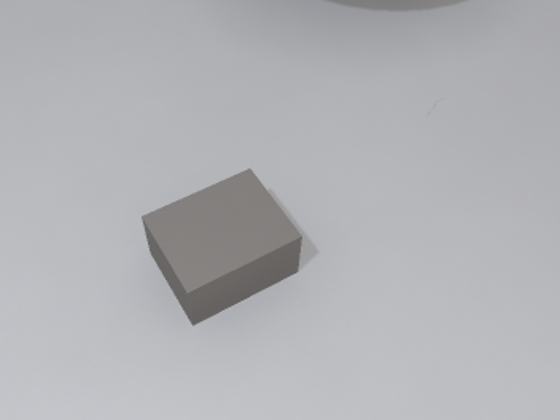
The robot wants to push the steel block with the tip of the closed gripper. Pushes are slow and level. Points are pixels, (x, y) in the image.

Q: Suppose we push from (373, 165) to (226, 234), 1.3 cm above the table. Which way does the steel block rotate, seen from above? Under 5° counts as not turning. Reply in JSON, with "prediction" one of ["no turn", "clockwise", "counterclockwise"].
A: {"prediction": "no turn"}
